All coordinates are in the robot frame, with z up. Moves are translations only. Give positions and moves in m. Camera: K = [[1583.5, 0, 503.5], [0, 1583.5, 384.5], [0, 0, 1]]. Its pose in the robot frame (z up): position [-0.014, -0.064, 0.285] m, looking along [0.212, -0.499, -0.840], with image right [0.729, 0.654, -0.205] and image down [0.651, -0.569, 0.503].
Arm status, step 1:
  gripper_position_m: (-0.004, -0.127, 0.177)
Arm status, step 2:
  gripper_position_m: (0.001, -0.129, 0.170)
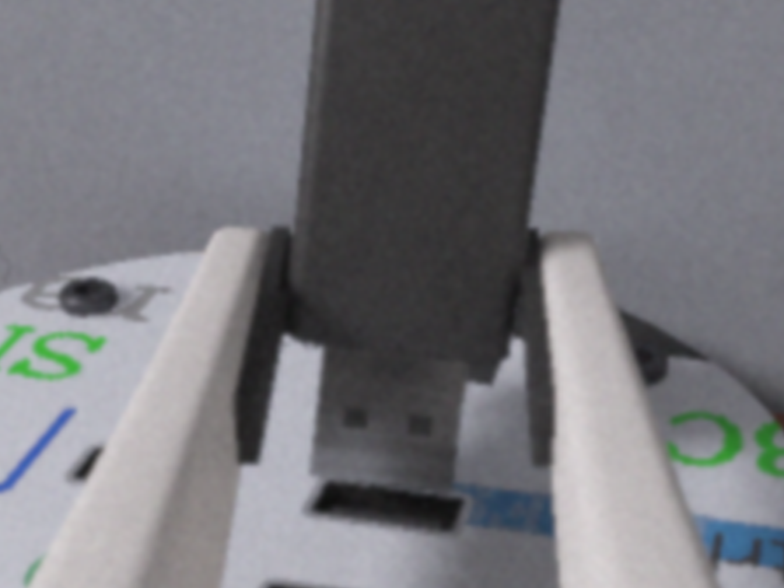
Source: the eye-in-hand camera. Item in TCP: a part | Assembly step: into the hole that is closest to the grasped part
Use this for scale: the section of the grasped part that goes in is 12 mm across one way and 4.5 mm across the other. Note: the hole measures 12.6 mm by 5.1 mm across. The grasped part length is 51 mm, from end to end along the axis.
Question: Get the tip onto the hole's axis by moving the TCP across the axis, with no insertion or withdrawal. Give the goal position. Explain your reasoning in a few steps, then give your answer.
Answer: Now at (0.001, -0.129, 0.170)
Move by (0.000, 0.000, -0.001)
x: 0.001 + 0.000 = 0.001
y: -0.129 + 0.000 = -0.129
z: 0.170 - 0.001 = 0.169
So: (0.001, -0.129, 0.169)

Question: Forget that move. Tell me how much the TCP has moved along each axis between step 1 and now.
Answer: (0.005, -0.002, -0.007)
